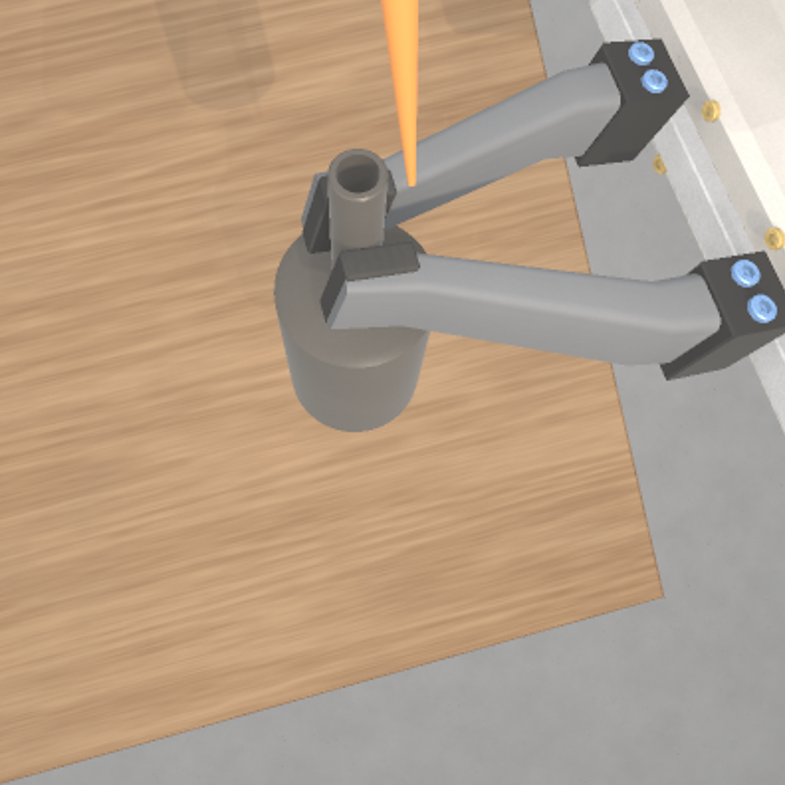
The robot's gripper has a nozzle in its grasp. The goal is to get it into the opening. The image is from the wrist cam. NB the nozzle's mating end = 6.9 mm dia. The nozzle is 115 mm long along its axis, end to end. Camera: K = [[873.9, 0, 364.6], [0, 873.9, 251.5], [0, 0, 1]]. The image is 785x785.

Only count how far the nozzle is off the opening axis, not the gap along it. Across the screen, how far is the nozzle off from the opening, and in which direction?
9.4 mm to the right

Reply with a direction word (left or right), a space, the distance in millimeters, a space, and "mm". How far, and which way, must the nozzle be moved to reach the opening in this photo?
left 9.4 mm

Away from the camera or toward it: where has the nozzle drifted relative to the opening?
Toward it

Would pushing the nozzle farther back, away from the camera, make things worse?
No

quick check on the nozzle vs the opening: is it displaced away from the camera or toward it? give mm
toward the camera, 1.4 mm

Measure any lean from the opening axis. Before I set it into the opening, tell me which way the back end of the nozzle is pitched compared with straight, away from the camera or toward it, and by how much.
Away from the camera by 18°

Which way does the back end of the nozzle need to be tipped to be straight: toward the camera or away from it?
The back end needs to be tipped toward the camera.

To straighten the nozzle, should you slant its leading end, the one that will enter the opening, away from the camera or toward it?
away

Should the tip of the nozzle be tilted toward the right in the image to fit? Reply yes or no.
no

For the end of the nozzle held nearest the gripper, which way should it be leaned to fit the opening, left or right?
right

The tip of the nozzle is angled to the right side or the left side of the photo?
It is angled to the right side.
